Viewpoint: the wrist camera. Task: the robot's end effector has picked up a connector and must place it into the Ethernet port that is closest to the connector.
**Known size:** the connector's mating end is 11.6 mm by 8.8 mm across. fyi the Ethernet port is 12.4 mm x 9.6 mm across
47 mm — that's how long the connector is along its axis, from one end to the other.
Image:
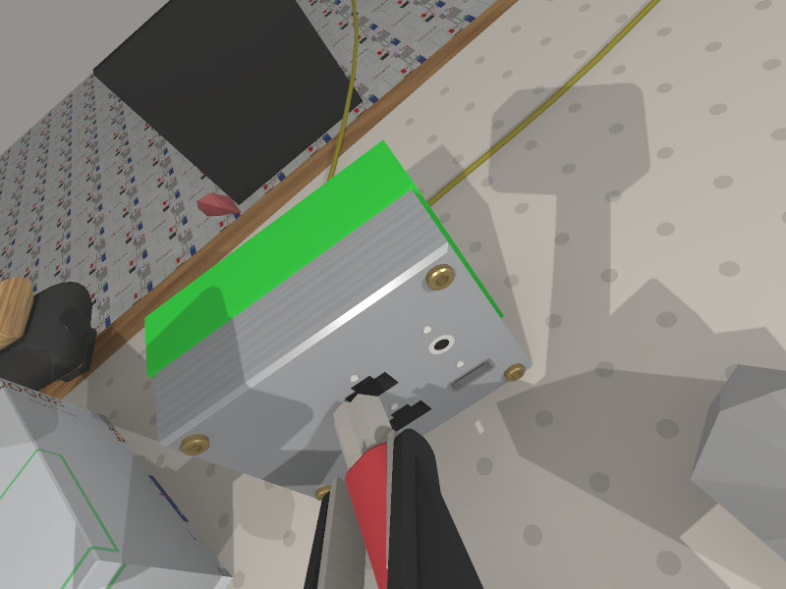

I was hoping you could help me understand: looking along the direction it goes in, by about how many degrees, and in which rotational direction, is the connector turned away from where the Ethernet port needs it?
24° counterclockwise
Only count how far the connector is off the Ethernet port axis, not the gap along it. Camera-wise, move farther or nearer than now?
Nearer
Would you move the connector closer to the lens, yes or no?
Yes
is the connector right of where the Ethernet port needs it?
no
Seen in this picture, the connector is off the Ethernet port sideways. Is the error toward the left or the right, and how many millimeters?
Toward the left, 5.4 mm
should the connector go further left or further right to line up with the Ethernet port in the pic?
further right
